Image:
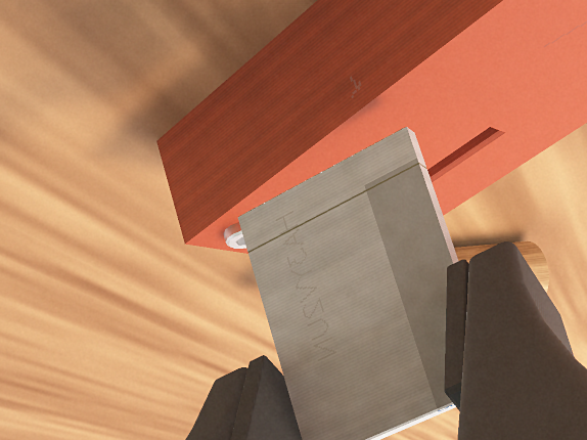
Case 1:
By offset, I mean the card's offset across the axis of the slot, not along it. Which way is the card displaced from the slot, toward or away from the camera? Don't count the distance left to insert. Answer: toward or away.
toward
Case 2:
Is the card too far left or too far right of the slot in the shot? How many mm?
Left, 12 mm
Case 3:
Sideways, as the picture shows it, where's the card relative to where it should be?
Too far left
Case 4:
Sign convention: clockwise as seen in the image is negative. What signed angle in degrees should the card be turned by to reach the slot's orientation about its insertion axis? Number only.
14
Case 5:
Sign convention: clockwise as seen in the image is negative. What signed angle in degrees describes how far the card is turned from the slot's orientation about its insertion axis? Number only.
-14
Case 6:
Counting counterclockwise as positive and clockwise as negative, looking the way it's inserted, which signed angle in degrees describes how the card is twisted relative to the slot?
-14°
